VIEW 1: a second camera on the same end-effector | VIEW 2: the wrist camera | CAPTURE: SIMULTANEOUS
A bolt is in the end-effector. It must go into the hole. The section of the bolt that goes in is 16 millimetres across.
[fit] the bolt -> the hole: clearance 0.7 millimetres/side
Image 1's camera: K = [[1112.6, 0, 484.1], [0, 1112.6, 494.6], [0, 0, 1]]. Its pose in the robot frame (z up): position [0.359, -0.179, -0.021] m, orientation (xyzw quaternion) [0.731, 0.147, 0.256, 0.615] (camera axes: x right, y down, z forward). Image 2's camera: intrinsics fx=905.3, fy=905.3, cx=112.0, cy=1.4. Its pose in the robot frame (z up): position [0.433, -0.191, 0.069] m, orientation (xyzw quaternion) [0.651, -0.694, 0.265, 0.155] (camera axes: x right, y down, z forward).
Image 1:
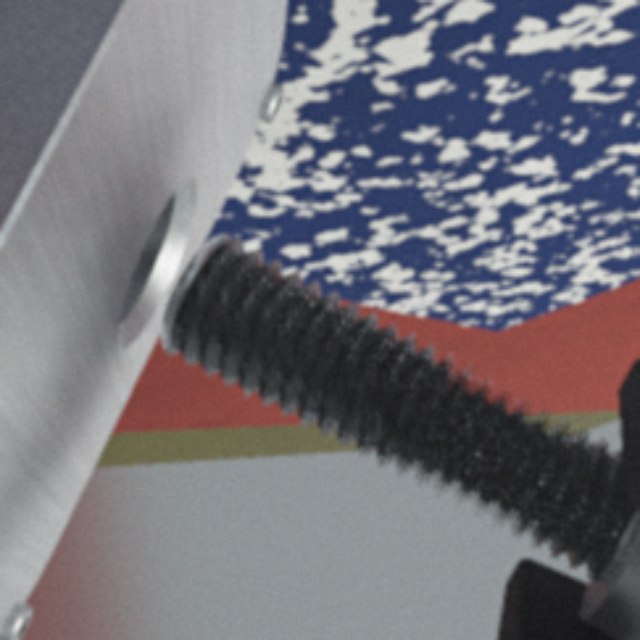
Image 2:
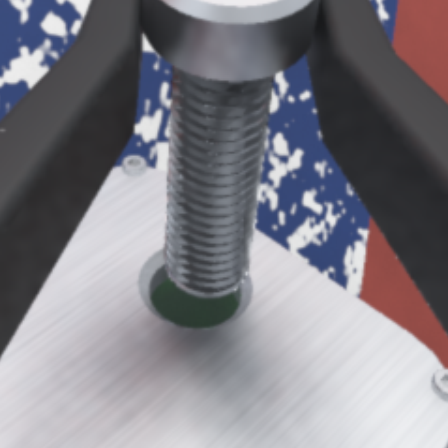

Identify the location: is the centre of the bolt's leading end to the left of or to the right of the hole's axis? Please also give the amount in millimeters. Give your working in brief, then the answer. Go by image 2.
Tip at (206, 262), hole at (195, 283)
Gap along the axis ≈ 4.6 mm
Pushed straight in, it lands at (205, 280)
Its miss has a component of 9.8 px to the right
Scale that way ≈ 5.37 px/mm
Offset = 9.8 / 5.37 = 1.8 mm
Answer: 1.8 mm right
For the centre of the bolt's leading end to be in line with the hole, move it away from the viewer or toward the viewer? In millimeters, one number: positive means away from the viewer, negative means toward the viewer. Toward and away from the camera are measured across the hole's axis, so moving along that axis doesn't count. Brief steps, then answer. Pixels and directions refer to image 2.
Image 2: tip at (206, 262), hole at (195, 283)
Image 1: tip at (194, 291), hole at (159, 263)
Let g be the gap along the axis, d the offset away from image 2's camera, and s the offset to the right in image 2
s ≈ 1.8 mm
In image 2 it looks 3.8 mm out along the axis: 0.68 g + 0.73 d - 0.01 s = 3.8
In image 1 it looks 4.8 mm out along the axis: 0.98 g + 0.18 d + 0.07 s = 4.8
Solving: g = 4.6 mm, d = 0.9 mm
Answer: -0.9
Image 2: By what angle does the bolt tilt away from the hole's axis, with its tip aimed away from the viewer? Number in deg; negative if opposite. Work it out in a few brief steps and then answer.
If it were straight, the bolt would be seen about 44° from end-on
It's seen about 35° from end-on
Its back end leans 44 - 35 = 9° toward the viewer, so its tip points away from the viewer
Answer: 9
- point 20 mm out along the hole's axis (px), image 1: (320, 336)
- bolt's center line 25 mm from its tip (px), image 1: (382, 392)
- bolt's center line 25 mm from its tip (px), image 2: (213, 173)
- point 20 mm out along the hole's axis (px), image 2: (199, 203)
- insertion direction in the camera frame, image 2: [0.01, 0.87, 0.50]
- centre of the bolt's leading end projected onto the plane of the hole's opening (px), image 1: (157, 275)
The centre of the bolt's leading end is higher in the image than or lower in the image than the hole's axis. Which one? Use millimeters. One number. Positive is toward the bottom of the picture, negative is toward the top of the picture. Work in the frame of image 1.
1.3
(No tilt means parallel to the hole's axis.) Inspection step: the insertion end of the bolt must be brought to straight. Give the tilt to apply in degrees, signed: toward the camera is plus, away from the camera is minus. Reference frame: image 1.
8°
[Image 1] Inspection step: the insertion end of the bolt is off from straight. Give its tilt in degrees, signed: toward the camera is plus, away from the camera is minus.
-8°
